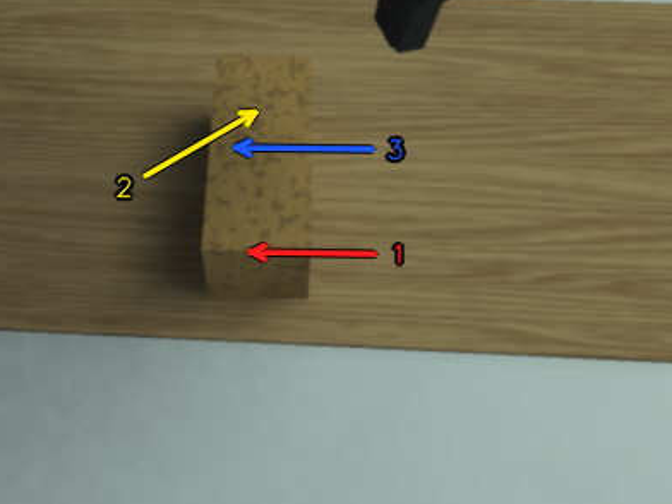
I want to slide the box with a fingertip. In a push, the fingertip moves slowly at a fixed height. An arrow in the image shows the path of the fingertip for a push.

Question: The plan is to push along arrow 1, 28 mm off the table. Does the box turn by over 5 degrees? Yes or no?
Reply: Yes
